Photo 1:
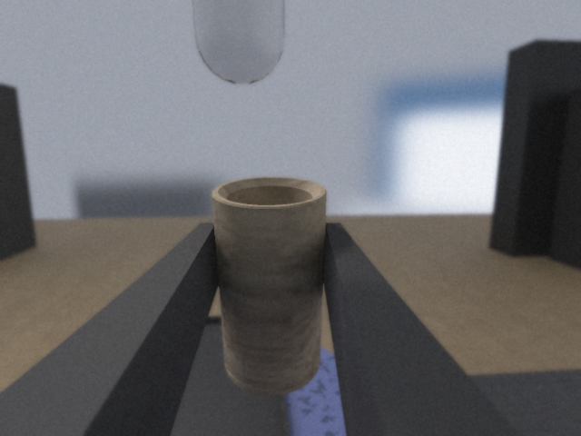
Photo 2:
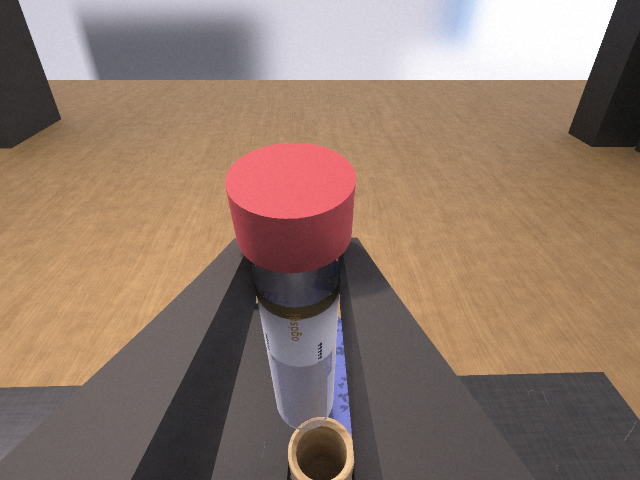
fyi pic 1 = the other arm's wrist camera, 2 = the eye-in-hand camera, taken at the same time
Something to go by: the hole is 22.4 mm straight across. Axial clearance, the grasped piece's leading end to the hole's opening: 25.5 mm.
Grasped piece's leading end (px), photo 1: (242, 84)
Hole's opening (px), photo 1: (269, 189)
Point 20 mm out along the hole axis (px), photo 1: (268, 108)
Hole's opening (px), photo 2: (321, 451)
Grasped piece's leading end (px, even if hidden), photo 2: (305, 410)
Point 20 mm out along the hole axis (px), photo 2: (321, 433)
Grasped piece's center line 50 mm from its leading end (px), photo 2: (301, 343)
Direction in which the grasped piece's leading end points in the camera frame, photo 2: [0.00, 0.72, 0.69]
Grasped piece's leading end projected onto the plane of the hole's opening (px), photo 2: (307, 434)
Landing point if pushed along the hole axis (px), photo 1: (246, 183)
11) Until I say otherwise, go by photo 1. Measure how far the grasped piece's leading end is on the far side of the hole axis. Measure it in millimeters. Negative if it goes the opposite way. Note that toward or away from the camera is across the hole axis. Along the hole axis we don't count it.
7.3
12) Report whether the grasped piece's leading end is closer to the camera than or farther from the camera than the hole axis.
Farther
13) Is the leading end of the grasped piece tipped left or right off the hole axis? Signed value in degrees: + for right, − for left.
0
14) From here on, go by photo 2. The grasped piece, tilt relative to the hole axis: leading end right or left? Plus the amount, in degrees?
0 degrees
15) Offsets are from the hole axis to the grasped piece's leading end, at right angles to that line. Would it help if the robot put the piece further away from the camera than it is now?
No
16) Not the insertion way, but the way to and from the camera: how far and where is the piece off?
7.3 mm too far from the camera
